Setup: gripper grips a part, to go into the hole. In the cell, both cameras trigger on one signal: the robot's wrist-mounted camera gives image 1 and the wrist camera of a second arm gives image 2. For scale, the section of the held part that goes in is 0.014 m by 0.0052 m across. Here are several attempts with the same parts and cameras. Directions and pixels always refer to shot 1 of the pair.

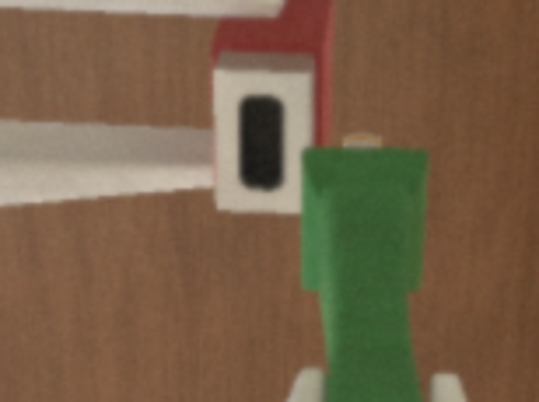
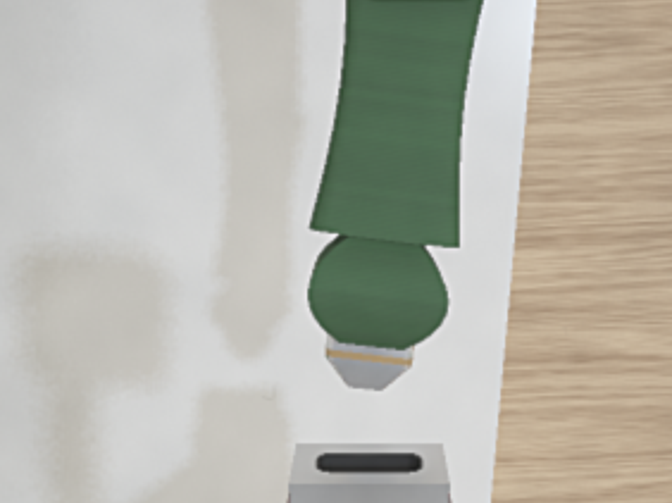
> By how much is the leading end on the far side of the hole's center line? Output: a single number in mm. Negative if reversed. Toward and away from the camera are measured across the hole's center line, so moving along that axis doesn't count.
-2.9

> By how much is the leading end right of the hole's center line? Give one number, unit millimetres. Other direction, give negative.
15.0

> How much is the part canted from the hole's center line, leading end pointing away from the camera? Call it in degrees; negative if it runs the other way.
-6
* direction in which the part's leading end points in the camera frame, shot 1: [-0.03, -0.53, 0.85]
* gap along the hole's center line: 6.4 mm

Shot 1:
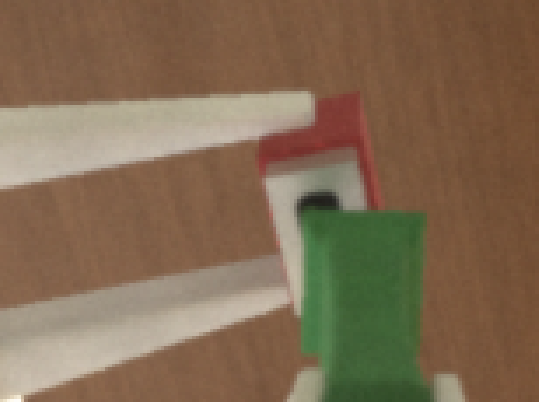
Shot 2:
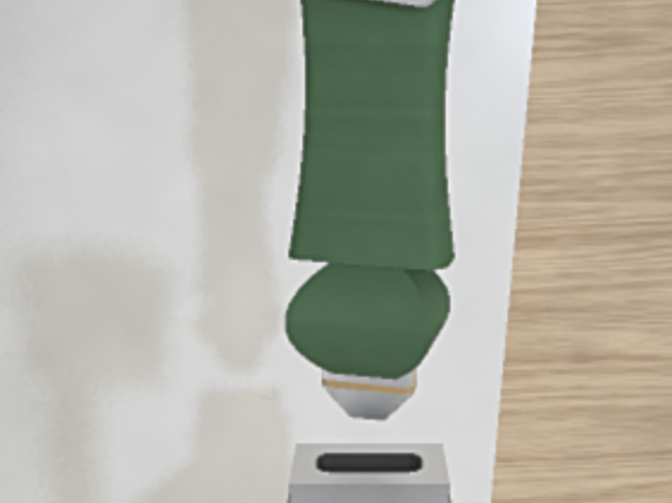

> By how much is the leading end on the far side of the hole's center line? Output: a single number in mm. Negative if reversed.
-1.2

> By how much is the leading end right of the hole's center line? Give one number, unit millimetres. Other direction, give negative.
5.3

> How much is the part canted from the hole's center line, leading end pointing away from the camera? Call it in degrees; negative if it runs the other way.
-1
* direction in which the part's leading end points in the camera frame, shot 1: [-0.04, -0.31, 0.95]
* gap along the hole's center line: 5.2 mm

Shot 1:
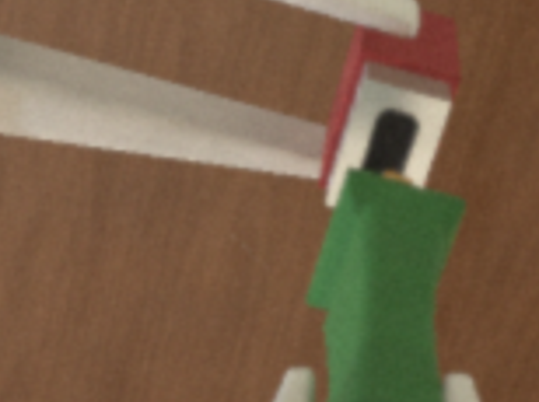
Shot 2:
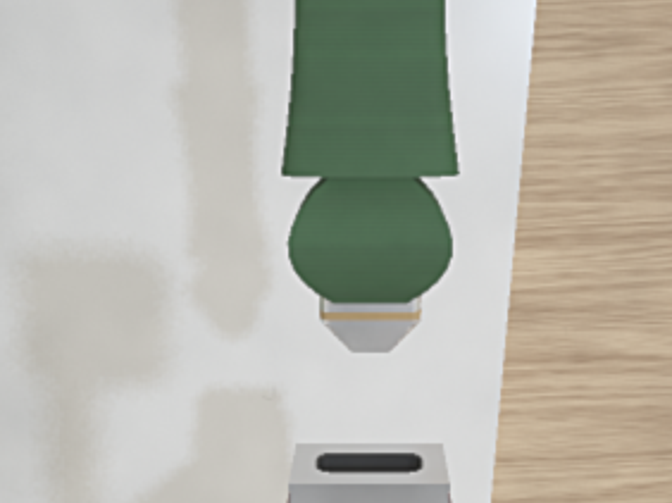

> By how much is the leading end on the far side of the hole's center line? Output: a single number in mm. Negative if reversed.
0.2

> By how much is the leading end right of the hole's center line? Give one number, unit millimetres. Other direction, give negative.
0.2

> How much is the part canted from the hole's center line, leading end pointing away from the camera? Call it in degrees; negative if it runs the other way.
0
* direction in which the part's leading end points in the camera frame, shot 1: [0.02, -0.42, 0.91]
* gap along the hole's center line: 17.5 mm

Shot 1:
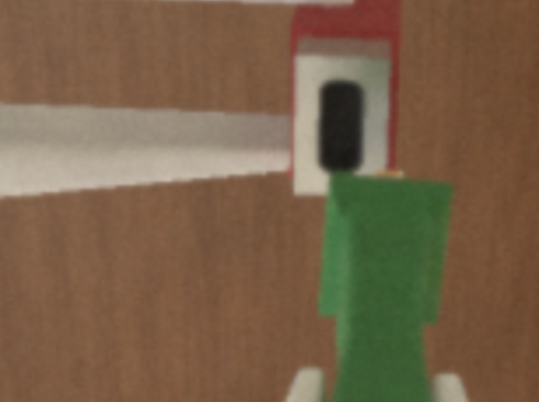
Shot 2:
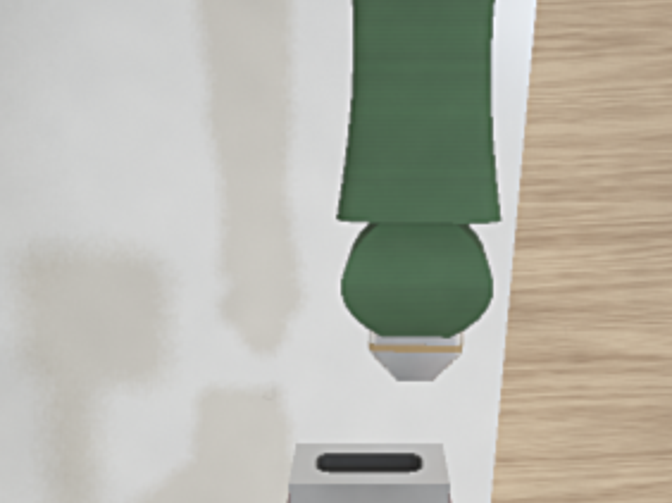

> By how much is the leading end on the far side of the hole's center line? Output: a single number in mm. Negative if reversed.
6.6

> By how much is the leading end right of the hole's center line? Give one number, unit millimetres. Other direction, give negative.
7.7

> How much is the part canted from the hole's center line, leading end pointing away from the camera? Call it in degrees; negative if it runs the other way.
0
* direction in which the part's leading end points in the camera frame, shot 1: [0.02, -0.42, 0.91]
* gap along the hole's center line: 10.6 mm

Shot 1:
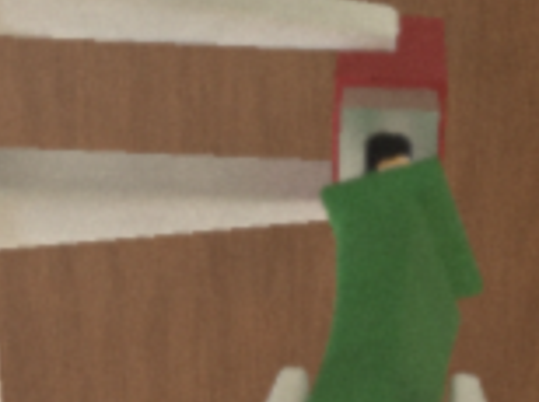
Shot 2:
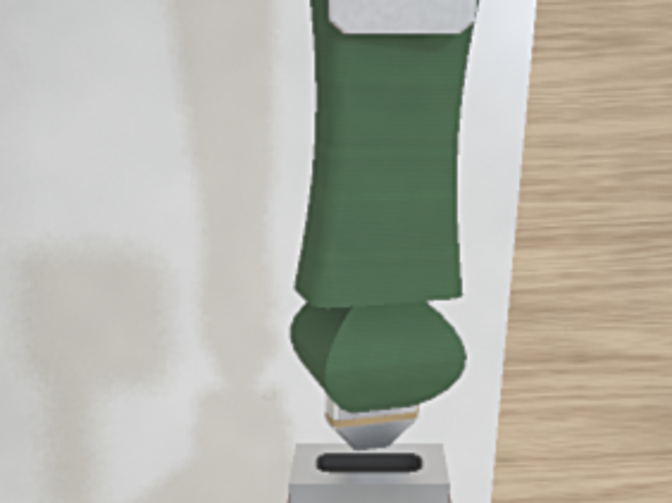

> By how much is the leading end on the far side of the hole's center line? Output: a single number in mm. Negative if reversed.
0.2

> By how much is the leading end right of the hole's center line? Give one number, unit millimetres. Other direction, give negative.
3.3

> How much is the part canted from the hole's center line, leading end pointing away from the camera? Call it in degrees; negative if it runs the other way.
-3
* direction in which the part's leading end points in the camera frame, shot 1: [0.07, -0.46, 0.89]
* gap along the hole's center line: 1.2 mm

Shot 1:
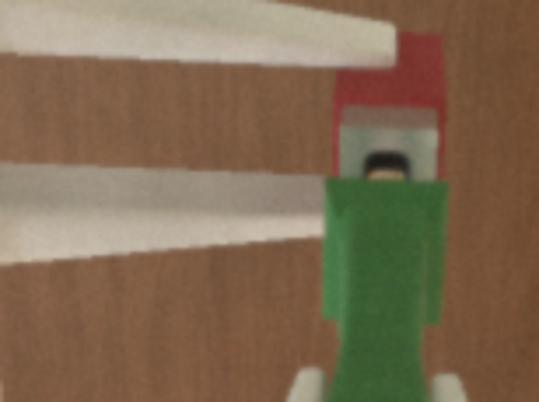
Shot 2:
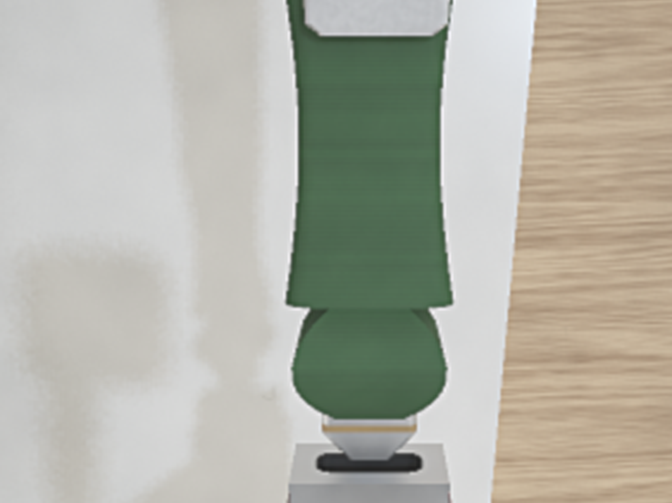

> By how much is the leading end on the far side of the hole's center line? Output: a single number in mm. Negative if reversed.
0.0

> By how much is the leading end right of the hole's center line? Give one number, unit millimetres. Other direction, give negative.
0.0

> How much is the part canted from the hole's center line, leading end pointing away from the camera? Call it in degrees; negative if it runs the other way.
0
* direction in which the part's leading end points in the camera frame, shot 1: [0.02, -0.42, 0.91]
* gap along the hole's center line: 0.8 mm
